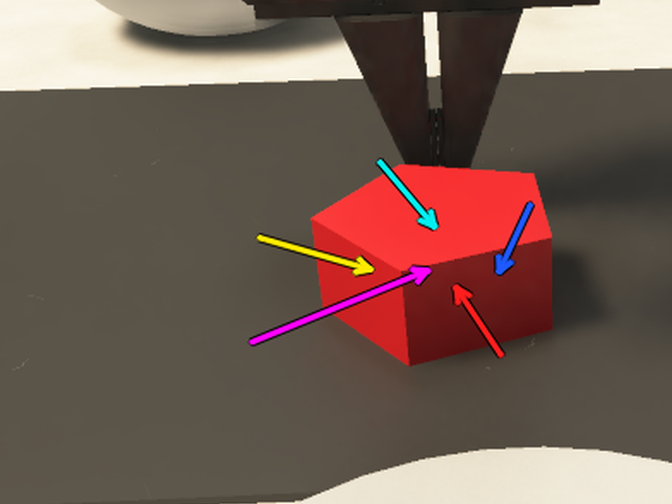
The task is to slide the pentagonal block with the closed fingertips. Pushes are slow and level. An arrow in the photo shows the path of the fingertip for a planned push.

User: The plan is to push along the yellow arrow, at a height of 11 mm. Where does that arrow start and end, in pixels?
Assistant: From (259, 237) to (370, 269)

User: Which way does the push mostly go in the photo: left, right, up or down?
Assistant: right

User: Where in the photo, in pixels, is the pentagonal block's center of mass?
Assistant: (442, 255)

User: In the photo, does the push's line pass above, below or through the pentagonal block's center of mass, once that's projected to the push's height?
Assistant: Below it

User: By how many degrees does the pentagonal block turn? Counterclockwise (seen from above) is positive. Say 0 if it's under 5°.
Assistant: 13
